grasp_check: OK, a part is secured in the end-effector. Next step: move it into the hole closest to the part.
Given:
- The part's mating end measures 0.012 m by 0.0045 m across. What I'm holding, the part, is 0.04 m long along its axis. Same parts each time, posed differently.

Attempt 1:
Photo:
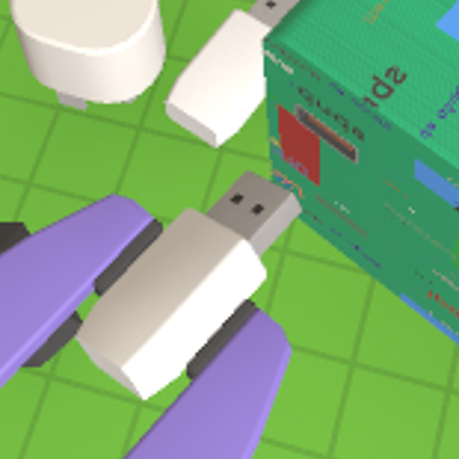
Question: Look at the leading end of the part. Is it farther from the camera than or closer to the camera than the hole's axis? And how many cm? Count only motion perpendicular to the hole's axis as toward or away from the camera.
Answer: Farther, 0.43 cm
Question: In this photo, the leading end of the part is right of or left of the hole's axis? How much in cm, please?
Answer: 0.00 cm
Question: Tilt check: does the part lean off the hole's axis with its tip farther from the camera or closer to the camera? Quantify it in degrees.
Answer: 0 degrees
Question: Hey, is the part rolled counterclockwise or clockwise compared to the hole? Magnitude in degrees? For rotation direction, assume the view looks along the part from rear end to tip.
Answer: Counterclockwise, 28 degrees
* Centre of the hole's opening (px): x=326, y=133

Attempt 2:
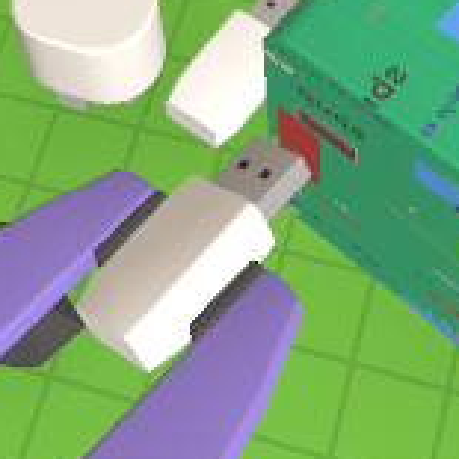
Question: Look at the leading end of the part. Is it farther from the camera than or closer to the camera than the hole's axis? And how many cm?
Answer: Closer, 0.86 cm
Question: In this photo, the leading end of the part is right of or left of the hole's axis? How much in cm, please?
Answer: Left, 0.30 cm
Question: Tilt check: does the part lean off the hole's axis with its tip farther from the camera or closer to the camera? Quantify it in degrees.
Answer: Farther, 1 degree
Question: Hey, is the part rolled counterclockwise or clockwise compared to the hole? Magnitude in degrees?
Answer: Counterclockwise, 28 degrees
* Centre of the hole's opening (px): x=326, y=133

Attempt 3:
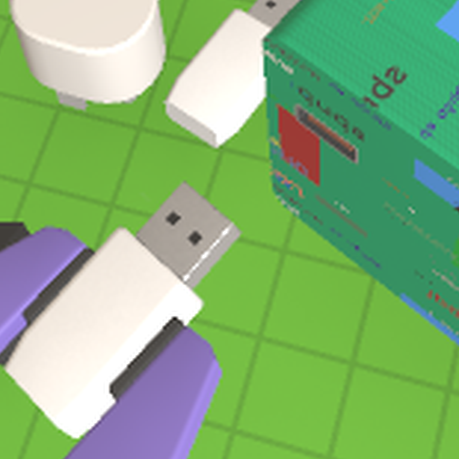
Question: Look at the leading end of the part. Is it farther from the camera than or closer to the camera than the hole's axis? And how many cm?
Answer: Closer, 0.54 cm
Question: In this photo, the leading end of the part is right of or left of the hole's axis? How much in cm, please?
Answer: Left, 0.54 cm
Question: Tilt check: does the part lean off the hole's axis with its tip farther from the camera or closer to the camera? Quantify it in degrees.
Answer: Closer, 13 degrees
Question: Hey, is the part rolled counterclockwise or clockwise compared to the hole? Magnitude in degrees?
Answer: Counterclockwise, 10 degrees
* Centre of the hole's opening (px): x=326, y=133

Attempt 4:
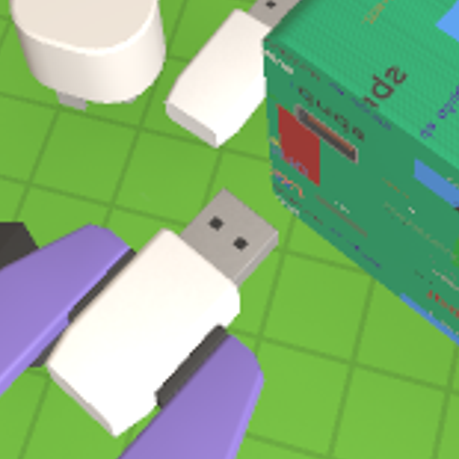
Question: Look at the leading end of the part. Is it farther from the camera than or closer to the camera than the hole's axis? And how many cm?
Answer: 0.00 cm
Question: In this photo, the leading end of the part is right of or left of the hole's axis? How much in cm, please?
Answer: 0.00 cm
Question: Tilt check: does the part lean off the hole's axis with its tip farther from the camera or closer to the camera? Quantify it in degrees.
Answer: 0 degrees
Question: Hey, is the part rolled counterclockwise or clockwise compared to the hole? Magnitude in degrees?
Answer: 0 degrees
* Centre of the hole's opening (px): x=326, y=133

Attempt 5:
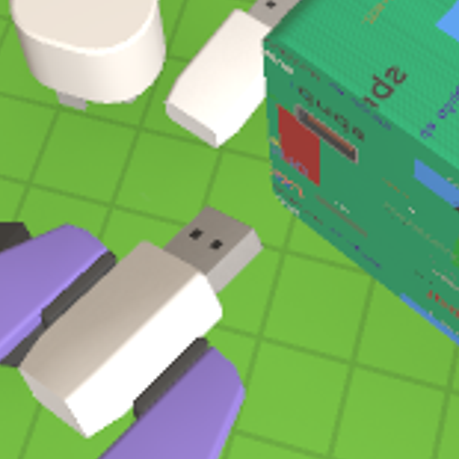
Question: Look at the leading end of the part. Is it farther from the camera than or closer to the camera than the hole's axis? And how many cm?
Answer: Closer, 0.20 cm
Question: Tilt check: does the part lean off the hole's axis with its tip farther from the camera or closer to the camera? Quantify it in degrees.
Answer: Farther, 4 degrees
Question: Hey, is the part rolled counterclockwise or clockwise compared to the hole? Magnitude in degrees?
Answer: Counterclockwise, 29 degrees
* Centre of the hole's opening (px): x=326, y=133

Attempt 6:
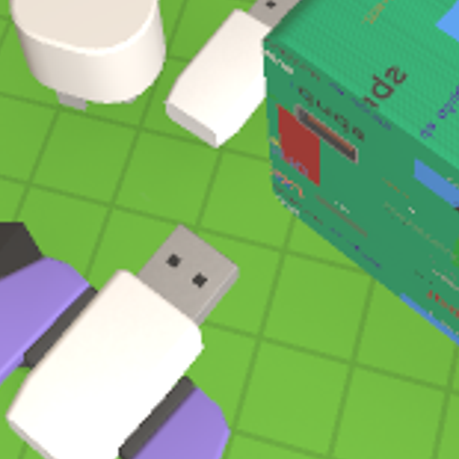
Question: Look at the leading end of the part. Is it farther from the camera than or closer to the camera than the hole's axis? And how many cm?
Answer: Closer, 0.16 cm
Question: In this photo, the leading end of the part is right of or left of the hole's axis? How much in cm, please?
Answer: Left, 0.11 cm
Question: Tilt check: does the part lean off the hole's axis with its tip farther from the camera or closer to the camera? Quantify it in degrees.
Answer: Farther, 1 degree
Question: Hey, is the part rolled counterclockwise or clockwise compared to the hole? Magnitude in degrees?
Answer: 0 degrees
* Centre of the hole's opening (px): x=326, y=133

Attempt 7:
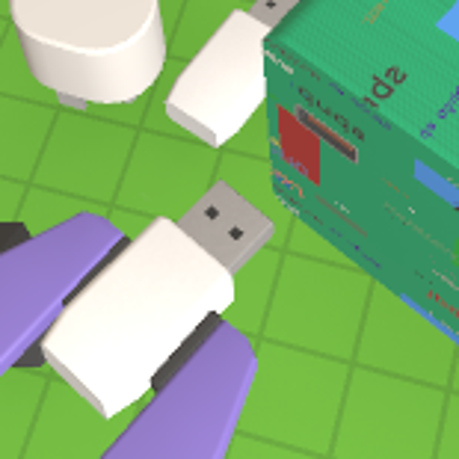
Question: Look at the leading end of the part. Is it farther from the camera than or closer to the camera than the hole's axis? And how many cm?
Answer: Farther, 0.34 cm
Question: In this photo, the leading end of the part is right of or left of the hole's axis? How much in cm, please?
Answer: Left, 0.15 cm
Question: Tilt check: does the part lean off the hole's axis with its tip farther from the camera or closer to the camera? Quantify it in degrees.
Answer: Farther, 2 degrees
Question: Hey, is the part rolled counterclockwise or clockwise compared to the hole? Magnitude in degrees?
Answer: 0 degrees
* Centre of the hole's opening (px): x=326, y=133
